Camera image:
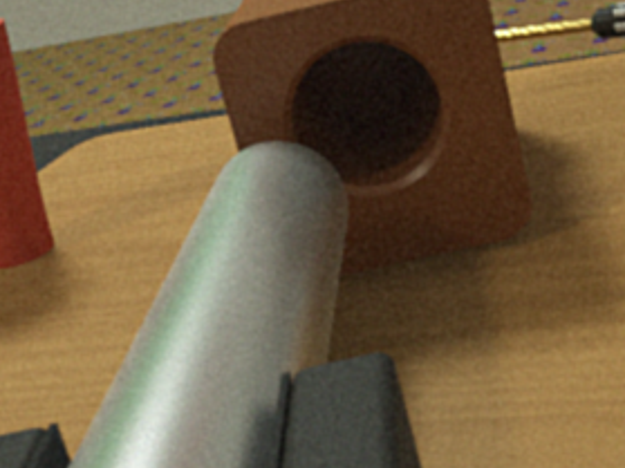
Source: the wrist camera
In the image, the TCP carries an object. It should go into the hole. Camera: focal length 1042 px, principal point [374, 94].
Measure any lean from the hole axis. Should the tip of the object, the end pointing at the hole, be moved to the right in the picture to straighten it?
No
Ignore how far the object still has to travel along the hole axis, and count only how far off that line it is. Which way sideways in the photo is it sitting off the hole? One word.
left
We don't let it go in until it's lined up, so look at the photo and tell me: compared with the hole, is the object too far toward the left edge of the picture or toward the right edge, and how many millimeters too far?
Toward the left edge, 17 mm
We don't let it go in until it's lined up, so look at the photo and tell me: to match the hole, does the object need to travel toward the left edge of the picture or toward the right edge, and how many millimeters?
Toward the right edge, 17 mm
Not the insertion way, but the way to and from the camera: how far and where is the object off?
19 mm too far from the camera
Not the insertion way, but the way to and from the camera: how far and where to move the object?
19 mm closer to the camera
